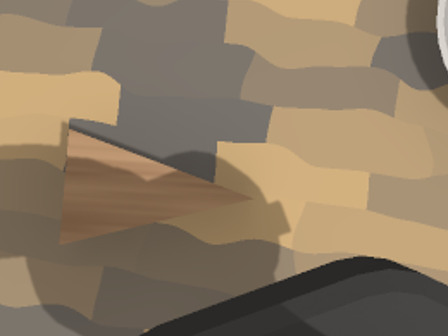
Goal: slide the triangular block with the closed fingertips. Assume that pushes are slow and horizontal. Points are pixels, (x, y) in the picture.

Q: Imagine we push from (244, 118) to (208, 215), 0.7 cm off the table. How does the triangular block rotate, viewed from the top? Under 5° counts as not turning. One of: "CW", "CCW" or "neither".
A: CW
